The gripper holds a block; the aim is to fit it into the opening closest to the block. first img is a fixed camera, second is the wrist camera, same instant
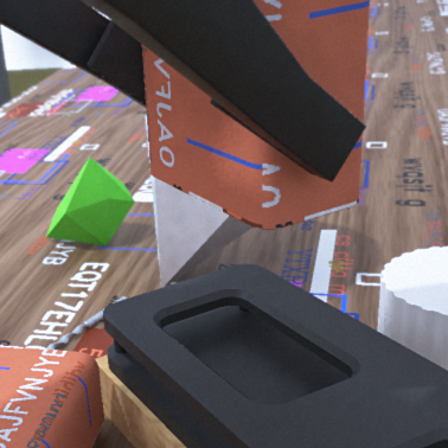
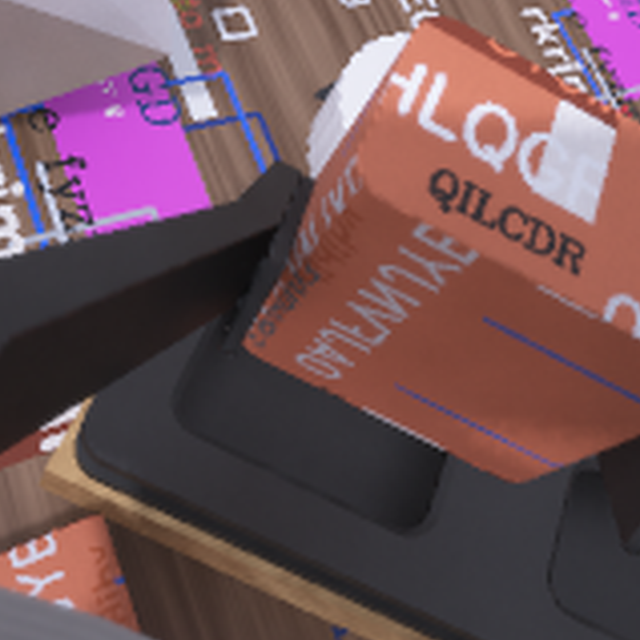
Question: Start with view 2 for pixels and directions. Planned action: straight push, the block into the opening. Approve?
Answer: Yes. It's lined up and straight, so push it straight in.
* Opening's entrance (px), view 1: (248, 339)
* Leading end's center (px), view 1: (246, 186)
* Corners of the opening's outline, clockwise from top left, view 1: (152, 315), (235, 288), (362, 368), (265, 405)
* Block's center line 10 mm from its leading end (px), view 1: (245, 147)
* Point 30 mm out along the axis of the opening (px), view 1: (247, 237)
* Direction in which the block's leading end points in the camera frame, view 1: [0.11, 0.89, 0.44]
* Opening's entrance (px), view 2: (329, 406)
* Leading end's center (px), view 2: (412, 340)
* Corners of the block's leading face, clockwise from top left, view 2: (300, 195), (570, 338), (530, 494), (226, 342)
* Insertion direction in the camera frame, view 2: [-0.38, 0.48, 0.79]
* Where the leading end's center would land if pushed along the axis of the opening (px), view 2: (329, 408)
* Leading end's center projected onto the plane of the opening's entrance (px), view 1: (248, 340)
